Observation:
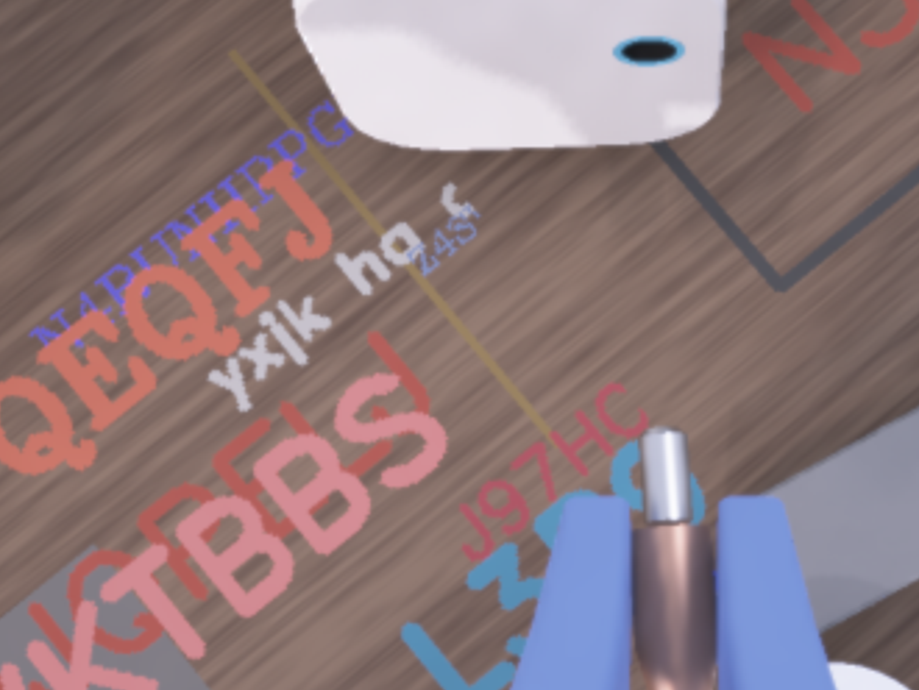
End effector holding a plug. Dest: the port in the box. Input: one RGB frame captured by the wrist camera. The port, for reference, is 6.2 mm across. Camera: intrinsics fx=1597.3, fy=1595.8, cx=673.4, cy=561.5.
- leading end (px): (662, 429)
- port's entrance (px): (649, 51)
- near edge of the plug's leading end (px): (662, 426)
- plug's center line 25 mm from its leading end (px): (678, 655)
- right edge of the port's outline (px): (677, 50)
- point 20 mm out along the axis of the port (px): (655, 227)
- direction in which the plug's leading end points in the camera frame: [-0.07, -1.00, 0.05]
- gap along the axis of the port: 41.9 mm
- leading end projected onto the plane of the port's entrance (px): (649, 62)
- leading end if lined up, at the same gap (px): (661, 424)
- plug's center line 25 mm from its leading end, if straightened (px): (669, 656)

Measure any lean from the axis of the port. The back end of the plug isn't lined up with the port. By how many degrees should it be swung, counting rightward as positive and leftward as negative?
-2°

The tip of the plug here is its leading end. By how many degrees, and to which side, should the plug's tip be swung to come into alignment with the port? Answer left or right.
2 degrees, right

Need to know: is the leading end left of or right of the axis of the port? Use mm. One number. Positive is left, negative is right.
0.0

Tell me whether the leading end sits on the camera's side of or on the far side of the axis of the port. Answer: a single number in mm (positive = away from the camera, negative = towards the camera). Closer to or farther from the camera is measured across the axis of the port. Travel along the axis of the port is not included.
3.1

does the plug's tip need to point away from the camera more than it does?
yes

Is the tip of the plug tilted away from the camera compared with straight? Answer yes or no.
no
